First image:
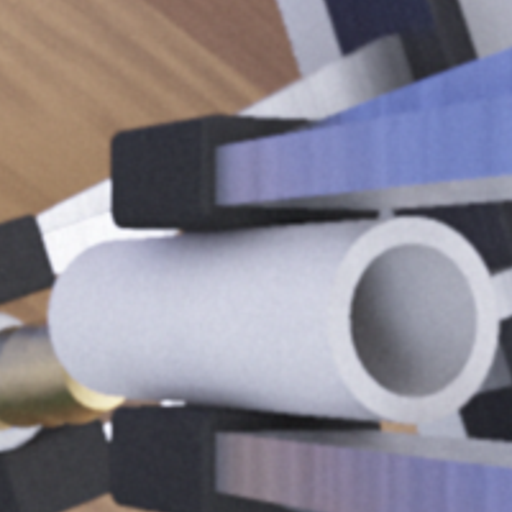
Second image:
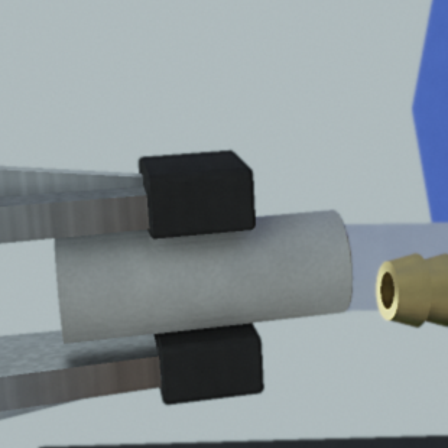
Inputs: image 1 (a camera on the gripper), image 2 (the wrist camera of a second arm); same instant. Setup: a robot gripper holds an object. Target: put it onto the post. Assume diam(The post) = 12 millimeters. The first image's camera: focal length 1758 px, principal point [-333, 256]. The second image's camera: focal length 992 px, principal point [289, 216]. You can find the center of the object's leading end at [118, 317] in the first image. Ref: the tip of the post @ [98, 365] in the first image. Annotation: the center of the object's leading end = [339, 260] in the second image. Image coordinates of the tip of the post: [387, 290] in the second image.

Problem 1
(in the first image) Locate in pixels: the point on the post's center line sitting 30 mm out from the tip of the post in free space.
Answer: [289, 336]

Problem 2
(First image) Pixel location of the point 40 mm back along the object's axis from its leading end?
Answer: [384, 320]

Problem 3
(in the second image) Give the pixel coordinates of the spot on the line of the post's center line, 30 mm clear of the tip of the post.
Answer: [201, 292]

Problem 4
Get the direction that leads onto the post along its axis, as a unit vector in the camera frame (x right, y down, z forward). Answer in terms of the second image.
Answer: [0.96, 0.01, 0.28]

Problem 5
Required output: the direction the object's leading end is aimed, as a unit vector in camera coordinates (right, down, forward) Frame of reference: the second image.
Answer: [0.98, -0.09, 0.20]

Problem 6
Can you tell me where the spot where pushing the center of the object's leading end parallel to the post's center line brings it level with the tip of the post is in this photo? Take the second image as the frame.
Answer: [383, 260]

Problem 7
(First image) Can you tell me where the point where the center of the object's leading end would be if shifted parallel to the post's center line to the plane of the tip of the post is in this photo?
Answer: [76, 325]

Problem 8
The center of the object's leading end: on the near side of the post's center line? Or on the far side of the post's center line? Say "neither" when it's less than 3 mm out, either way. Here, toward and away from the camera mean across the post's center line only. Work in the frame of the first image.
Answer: neither

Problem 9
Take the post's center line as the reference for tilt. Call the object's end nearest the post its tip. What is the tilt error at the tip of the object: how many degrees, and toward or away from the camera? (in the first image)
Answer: 5° away from the camera

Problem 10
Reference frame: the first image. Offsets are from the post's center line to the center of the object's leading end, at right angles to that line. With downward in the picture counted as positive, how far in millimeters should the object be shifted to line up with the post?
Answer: +5 mm

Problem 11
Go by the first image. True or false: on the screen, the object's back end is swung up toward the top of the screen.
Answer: False
